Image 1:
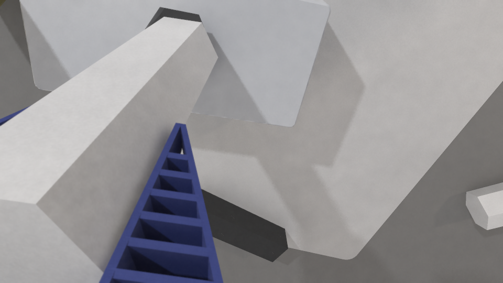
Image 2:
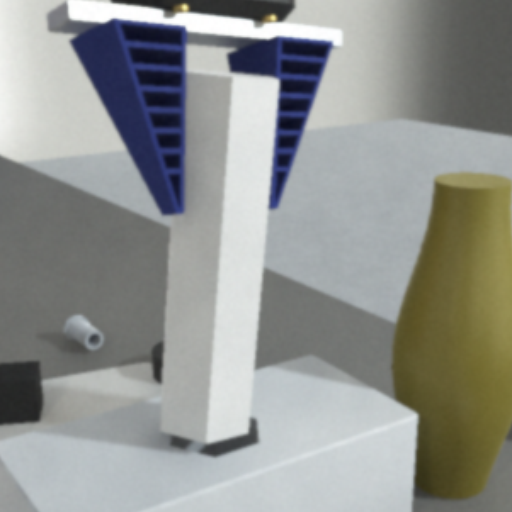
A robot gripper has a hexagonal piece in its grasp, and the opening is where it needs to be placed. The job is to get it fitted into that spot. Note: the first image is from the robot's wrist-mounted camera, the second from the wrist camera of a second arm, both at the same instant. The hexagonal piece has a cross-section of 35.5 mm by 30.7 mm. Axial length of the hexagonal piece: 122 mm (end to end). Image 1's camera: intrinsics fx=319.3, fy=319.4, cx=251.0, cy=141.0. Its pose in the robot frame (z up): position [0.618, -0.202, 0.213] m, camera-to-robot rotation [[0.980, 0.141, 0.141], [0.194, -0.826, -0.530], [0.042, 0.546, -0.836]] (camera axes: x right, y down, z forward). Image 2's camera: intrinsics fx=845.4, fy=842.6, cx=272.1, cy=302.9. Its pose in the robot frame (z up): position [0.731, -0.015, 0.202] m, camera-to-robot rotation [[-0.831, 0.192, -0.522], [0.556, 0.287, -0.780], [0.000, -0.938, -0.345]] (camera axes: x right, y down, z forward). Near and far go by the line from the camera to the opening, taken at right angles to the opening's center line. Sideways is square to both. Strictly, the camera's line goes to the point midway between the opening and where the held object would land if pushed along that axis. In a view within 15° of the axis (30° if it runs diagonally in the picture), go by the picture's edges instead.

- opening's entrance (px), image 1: (177, 43)
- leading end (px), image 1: (182, 52)
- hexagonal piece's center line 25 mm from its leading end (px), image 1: (168, 69)
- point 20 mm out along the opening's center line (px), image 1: (170, 56)
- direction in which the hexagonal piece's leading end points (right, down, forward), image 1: [0.06, -0.53, 0.85]
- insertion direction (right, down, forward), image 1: [-0.04, -0.55, 0.84]
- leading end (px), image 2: (203, 421)
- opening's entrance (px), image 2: (214, 431)
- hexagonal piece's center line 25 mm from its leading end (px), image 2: (208, 357)
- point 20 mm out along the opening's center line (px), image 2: (213, 382)
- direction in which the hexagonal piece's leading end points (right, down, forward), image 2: [-0.09, 0.95, 0.29]
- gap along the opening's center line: 4.2 mm
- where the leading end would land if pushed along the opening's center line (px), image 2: (203, 431)
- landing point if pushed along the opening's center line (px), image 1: (183, 49)
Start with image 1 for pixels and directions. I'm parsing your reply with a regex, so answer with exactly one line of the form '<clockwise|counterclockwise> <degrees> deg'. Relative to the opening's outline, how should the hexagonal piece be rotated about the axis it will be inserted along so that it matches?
clockwise 4 deg
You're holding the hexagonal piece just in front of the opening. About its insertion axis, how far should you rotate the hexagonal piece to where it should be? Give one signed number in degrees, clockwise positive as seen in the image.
+4°
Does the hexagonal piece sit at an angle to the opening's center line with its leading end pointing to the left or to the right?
right
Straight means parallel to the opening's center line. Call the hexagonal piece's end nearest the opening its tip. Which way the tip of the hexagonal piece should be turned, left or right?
It should be turned to the left.
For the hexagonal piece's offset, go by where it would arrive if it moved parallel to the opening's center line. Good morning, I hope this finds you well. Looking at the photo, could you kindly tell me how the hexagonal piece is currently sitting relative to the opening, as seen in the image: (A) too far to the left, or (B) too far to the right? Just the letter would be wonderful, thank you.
B
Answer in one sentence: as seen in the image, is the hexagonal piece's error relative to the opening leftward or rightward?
Its error is rightward.
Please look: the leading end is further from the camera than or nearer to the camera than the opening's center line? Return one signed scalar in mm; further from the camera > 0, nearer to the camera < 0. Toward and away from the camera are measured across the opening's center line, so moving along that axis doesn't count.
1.0
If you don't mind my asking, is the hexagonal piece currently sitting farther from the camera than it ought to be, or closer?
farther
